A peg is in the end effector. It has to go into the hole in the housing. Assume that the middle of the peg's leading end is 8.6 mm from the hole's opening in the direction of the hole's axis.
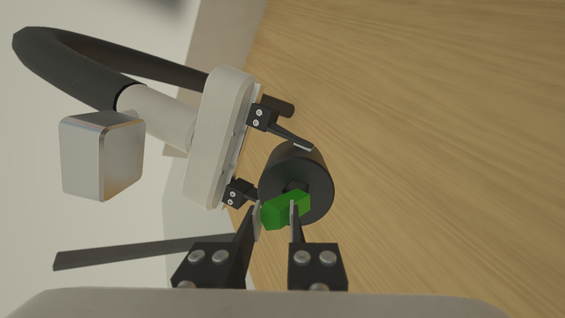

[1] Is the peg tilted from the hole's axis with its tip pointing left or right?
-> right

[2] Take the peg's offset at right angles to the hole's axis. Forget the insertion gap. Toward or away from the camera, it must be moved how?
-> Toward the camera

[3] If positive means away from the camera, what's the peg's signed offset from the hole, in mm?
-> +2 mm

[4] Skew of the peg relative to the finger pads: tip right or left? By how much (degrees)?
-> right, 31 degrees

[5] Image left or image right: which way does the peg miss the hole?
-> Image right

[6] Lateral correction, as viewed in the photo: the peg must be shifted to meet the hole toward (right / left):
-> Left

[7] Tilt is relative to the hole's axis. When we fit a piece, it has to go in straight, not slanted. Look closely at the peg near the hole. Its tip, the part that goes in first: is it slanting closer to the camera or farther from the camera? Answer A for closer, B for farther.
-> B

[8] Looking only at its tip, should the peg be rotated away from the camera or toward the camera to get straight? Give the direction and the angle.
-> Toward the camera, 11°

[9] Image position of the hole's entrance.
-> (296, 192)

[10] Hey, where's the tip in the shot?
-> (300, 200)

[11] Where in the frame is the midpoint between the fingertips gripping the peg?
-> (275, 212)

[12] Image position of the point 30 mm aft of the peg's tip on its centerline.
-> (272, 215)

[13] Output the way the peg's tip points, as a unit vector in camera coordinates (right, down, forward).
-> [0.58, -0.10, 0.81]

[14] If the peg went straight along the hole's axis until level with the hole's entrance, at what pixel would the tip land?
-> (300, 194)
